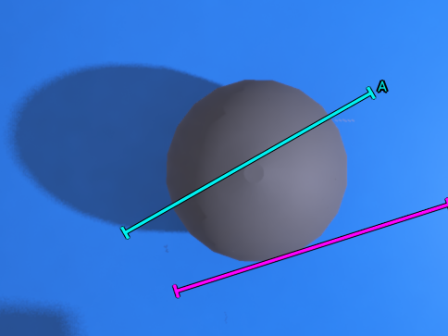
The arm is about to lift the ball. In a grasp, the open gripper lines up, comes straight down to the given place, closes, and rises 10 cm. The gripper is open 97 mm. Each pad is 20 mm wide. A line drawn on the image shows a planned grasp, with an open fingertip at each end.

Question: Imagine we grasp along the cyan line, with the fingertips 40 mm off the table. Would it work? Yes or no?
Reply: Yes
